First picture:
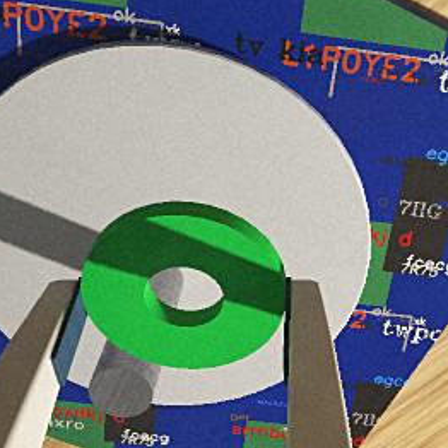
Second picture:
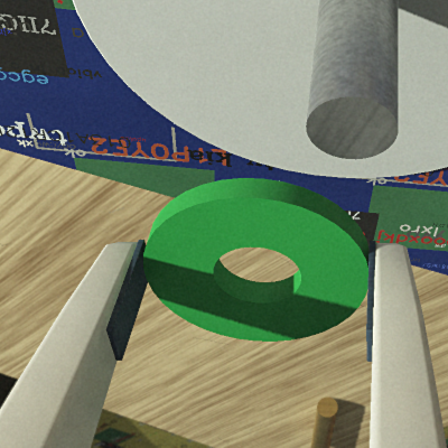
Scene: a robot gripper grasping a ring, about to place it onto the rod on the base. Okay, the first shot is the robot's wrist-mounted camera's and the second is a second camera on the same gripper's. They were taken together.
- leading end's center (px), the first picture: (187, 281)
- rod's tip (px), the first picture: (120, 393)
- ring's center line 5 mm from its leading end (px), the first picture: (184, 297)
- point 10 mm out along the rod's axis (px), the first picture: (110, 424)
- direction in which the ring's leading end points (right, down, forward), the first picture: [0.00, -0.54, 0.84]
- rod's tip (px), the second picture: (352, 129)
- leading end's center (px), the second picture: (260, 255)
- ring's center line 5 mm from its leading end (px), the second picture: (257, 275)
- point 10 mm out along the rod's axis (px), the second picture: (349, 176)
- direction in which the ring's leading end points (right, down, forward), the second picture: [0.00, -0.65, 0.76]
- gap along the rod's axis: 2.5 mm
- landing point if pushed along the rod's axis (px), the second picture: (262, 244)
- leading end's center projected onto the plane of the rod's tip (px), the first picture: (189, 275)

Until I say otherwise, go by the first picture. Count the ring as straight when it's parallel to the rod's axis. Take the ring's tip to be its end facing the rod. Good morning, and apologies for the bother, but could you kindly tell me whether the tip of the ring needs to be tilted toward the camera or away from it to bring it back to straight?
Away

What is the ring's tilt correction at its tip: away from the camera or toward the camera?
The tip needs 6.2° away from the camera.

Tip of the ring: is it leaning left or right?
Left.

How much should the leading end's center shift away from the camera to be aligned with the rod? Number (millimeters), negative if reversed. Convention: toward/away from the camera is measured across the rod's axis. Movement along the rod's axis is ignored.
37.8

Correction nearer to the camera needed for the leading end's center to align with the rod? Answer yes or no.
no

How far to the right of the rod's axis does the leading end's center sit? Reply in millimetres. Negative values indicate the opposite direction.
7.0

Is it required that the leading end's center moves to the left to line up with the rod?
yes
